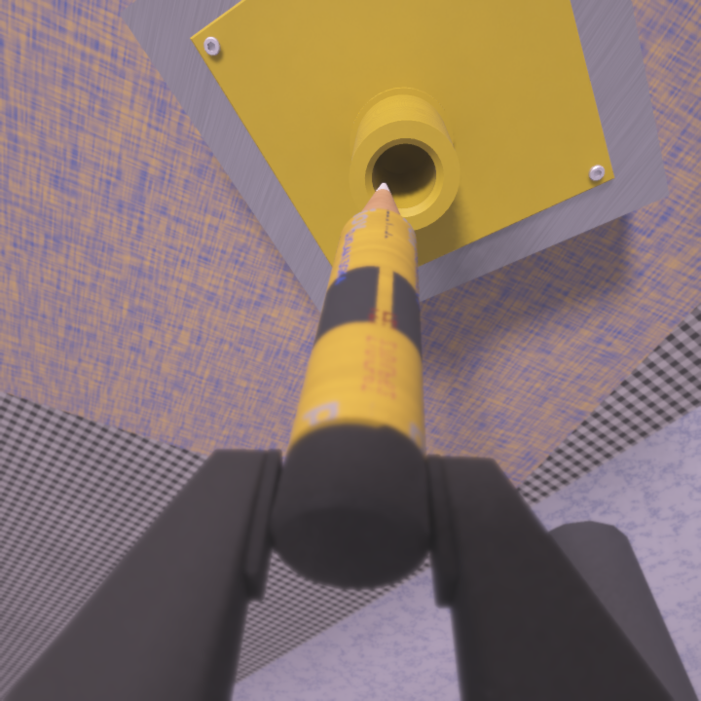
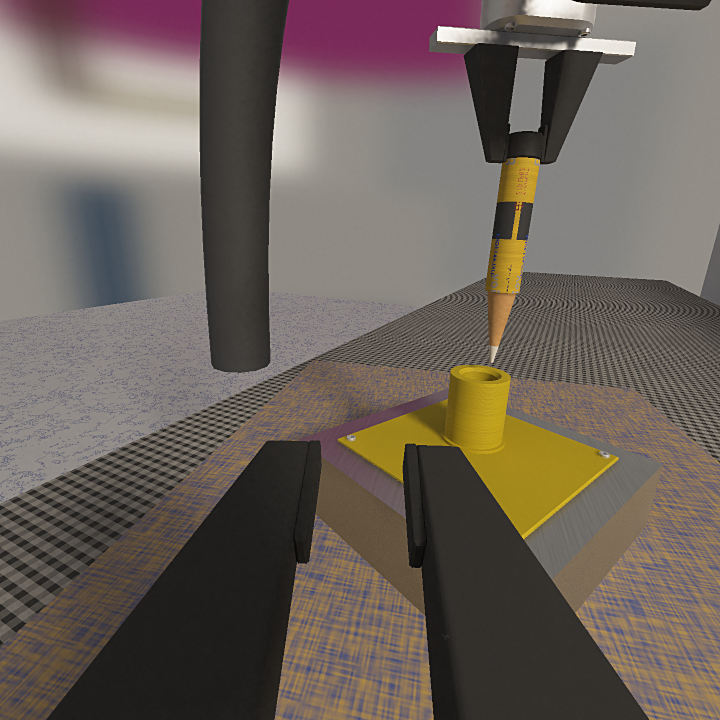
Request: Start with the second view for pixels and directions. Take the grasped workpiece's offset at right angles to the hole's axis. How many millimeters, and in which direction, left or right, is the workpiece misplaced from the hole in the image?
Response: 5.2 mm, right
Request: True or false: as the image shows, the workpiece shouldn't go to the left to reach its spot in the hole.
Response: False
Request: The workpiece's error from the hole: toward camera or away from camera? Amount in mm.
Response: Away from camera, 2.8 mm.
